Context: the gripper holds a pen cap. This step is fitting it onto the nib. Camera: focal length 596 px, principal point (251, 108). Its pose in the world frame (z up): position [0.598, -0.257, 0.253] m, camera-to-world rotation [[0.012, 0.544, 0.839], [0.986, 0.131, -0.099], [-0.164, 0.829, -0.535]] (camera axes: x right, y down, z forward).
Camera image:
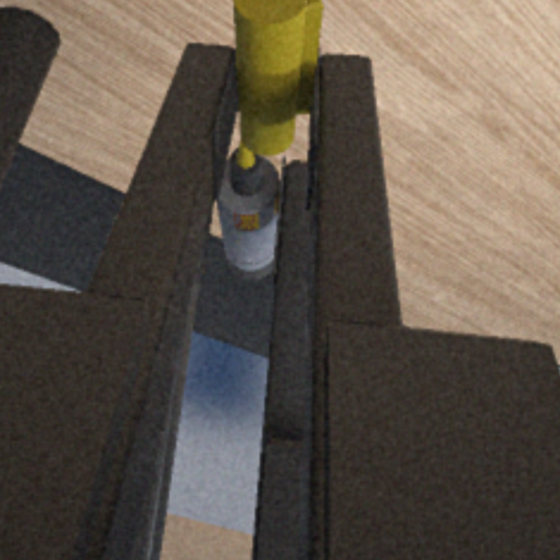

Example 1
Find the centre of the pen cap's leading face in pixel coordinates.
(267, 133)
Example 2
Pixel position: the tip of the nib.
(244, 143)
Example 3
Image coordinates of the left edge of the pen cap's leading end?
(240, 134)
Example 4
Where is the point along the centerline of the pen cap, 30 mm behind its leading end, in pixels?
(269, 26)
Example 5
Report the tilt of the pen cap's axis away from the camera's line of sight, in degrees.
32°
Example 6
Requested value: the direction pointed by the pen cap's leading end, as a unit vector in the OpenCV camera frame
[0.01, 0.56, 0.83]
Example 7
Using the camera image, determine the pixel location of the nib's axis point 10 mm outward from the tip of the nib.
(243, 117)
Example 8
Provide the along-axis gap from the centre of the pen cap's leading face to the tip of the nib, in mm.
6.0 mm
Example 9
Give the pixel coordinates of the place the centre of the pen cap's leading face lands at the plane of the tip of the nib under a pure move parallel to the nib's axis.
(267, 148)
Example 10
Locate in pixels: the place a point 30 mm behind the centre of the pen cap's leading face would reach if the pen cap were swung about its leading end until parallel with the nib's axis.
(268, 34)
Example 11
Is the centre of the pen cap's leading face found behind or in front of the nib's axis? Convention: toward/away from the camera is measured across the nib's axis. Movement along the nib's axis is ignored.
in front
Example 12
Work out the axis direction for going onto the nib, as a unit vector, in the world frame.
[1.00, 0.00, -0.03]
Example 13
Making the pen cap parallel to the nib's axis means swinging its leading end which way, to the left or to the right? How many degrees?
0°
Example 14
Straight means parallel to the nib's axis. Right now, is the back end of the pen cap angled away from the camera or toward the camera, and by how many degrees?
Away from the camera, 3 degrees
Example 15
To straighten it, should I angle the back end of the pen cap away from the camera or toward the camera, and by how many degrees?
Toward the camera, 3 degrees
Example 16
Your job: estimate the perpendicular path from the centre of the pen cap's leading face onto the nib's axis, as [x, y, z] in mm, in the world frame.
[0.0, -4.6, -0.4]
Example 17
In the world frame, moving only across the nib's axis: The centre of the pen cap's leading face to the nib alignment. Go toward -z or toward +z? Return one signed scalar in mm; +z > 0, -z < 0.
-0.4
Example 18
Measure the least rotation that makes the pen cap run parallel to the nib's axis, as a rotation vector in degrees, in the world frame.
[0, 3, 0]
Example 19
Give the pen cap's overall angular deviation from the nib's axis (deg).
3°
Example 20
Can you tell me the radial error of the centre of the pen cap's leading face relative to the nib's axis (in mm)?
4.6 mm
